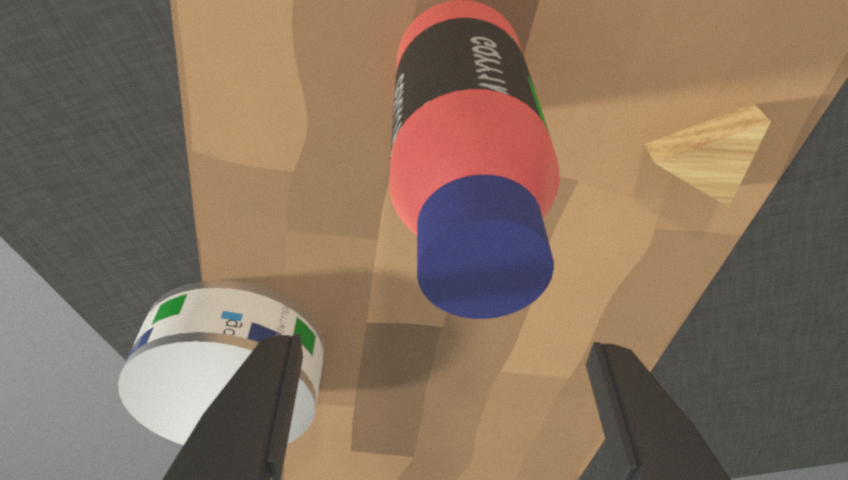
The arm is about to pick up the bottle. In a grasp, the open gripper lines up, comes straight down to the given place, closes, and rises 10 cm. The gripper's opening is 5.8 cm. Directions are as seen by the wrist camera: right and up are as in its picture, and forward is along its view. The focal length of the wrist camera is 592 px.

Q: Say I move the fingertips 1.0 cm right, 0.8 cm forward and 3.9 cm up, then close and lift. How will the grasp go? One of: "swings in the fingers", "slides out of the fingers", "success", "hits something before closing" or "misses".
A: slides out of the fingers

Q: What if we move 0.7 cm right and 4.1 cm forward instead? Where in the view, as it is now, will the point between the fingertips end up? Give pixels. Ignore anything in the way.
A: [466, 320]
